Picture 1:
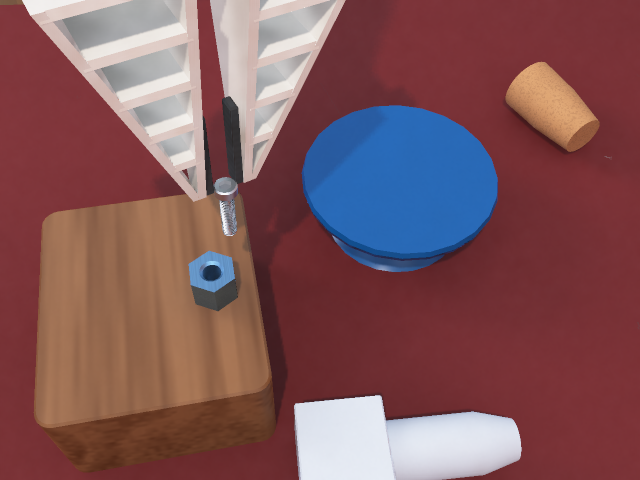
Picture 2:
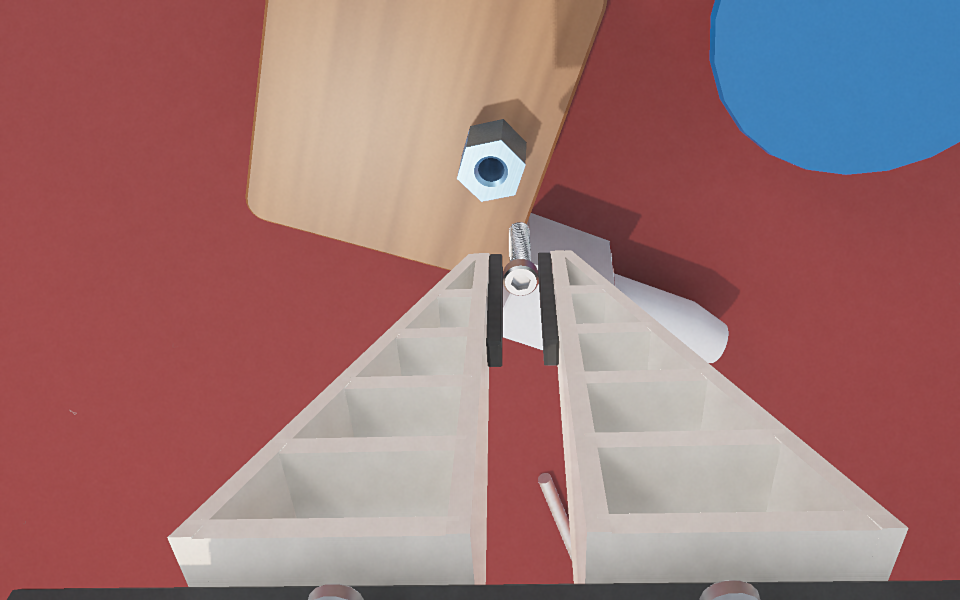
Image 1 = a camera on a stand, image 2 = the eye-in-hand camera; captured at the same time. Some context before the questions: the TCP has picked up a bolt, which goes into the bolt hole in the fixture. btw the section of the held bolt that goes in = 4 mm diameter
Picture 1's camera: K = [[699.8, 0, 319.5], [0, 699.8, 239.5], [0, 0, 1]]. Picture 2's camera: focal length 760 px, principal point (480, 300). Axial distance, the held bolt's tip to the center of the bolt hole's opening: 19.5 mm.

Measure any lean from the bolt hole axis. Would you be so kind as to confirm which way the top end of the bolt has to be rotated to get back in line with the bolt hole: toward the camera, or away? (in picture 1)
Toward
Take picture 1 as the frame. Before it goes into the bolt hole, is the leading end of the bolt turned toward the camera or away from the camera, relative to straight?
toward
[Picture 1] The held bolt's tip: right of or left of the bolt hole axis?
right
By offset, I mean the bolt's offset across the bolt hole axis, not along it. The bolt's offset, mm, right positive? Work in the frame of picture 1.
7 mm
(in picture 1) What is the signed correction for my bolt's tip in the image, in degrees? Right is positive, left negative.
2°
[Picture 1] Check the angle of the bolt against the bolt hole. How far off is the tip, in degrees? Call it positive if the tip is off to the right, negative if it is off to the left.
-2°
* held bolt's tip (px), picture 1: (229, 230)
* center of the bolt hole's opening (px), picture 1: (211, 271)
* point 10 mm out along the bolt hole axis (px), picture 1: (207, 252)
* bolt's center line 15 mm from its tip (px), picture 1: (226, 194)
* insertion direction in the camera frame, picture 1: [-0.02, 0.58, 0.82]
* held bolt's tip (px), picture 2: (519, 230)
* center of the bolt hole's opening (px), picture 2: (490, 171)
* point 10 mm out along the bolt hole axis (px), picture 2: (488, 194)
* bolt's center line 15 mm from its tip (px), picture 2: (520, 271)
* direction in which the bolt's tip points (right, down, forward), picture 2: [0.03, -0.56, 0.83]
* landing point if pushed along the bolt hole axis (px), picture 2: (521, 183)
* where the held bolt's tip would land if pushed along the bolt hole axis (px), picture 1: (235, 269)
